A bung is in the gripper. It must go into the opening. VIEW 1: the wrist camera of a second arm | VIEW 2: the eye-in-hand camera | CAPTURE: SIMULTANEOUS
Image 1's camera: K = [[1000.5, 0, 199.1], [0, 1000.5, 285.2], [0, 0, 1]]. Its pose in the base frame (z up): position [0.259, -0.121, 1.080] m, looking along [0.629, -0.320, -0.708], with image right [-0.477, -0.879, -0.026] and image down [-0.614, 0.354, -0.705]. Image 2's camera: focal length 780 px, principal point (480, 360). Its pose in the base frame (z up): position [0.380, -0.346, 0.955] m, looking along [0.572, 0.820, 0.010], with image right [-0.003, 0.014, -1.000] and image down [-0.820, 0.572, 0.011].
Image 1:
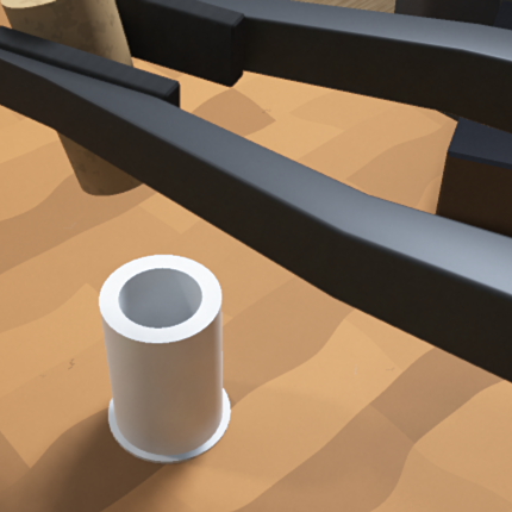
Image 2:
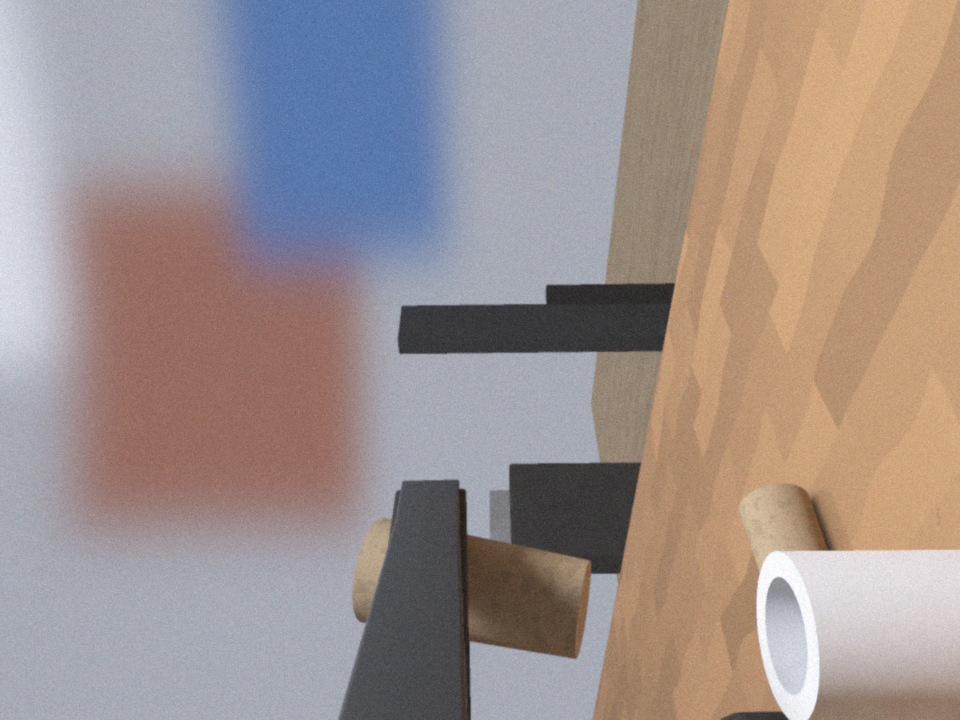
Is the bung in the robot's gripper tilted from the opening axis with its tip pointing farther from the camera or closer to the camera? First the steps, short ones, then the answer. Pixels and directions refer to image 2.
If it were straight, the bung would be seen about 84° from end-on
It's seen about 95° from end-on
Its rear end leans 95 - 84 = 11° farther from the camera, so its tip points closer to the camera
Answer: Closer
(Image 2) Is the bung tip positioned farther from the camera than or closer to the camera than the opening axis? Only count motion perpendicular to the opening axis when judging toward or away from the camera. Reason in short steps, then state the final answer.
Image 2: tip at (583, 609), opening at (784, 634)
Image 1: tip at (120, 172), opening at (160, 297)
Let g be the gap along the axis, d the offset away from image 2's camera, and s the offset downward in image 2
s ≈ -5.1 mm
In image 2 it looks 37.7 mm out along the axis: 0.94 g + 0.33 d + 0.01 s = 37.7
In image 1 it looks -7.0 mm across the axis (right is positive): -0.99 d + 0.13 s = -7.0
Solving: g = 37.9 mm, d = 6.4 mm
Answer: Farther
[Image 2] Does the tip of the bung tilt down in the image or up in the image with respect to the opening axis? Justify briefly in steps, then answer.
Tip at (583, 609)
30 mm back along its center line: (442, 582)
If it were straight, that would be at (435, 610)
The difference has a component of 28.7 px up in the image
At about 5.03 px/mm, that's 28.7 / 5.03 = 5.7 mm
Its rear end leans asin(5.7 / 30) = 11° that way, so its tip points down in the image
Answer: Down
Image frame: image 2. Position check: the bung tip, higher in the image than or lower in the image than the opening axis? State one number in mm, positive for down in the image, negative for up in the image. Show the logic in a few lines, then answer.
Tip at (583, 609), opening at (784, 634)
Gap along the axis ≈ 37.7 mm
Pushed straight in, it lands at (770, 607)
Its miss has a component of 27.3 px up in the image
Scale that way ≈ 5.39 px/mm
Offset = 27.3 / 5.39 = 5.1 mm
Answer: -5.1
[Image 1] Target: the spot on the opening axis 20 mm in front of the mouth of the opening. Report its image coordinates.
(155, 239)
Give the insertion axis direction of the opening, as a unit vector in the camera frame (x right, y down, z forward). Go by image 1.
[0.03, 0.71, 0.71]
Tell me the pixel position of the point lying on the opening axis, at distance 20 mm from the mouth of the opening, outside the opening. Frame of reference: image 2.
(680, 635)
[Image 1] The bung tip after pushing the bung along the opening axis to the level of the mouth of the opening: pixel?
(132, 287)
